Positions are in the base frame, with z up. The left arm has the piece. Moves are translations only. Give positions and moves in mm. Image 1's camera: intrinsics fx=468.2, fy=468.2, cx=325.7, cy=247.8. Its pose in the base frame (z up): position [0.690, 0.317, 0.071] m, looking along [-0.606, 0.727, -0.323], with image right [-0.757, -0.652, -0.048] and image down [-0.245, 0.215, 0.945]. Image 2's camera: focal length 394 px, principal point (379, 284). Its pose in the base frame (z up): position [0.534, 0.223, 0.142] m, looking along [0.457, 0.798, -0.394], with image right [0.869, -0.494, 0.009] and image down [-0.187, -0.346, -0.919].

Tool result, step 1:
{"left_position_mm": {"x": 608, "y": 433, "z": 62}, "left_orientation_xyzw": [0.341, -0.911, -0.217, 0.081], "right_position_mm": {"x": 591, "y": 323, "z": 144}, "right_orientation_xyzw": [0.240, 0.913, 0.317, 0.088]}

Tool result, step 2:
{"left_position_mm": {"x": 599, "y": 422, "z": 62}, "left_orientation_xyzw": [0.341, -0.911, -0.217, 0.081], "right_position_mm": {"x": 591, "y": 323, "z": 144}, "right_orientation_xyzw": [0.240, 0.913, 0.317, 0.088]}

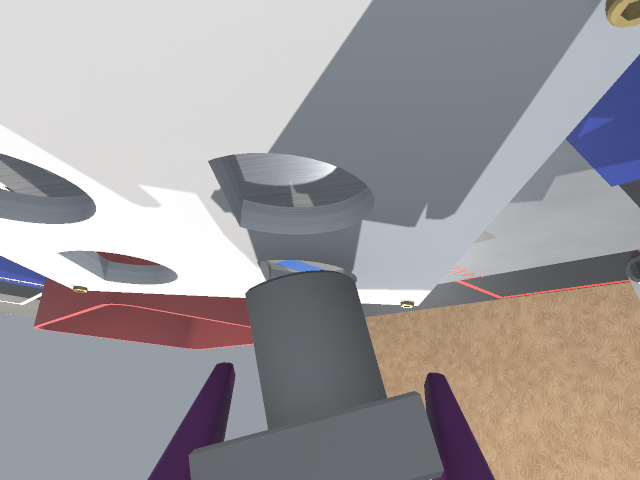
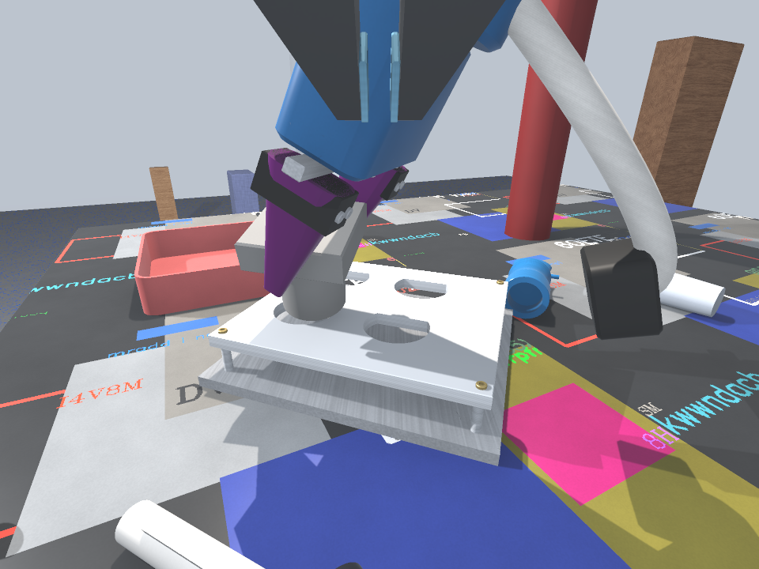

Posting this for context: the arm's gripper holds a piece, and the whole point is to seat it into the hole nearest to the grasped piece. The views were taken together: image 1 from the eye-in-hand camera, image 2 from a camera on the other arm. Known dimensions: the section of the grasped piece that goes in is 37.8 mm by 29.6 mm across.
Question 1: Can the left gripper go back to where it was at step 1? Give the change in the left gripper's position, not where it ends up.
{"x": 9, "y": 11, "z": 0}
